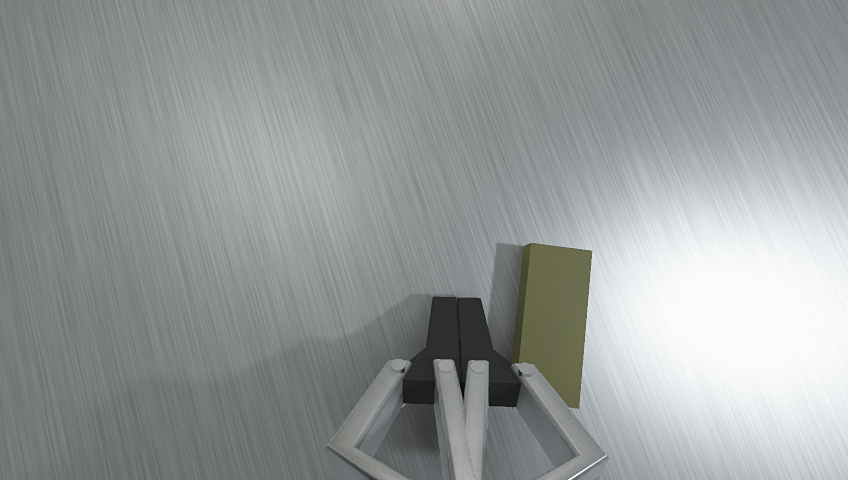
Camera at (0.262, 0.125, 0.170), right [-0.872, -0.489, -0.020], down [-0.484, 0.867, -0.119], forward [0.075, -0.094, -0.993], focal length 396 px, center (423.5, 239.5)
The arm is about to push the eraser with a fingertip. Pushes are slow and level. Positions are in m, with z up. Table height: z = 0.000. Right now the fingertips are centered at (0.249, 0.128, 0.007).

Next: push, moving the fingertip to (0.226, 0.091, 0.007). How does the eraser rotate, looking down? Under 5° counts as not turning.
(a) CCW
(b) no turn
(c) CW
c
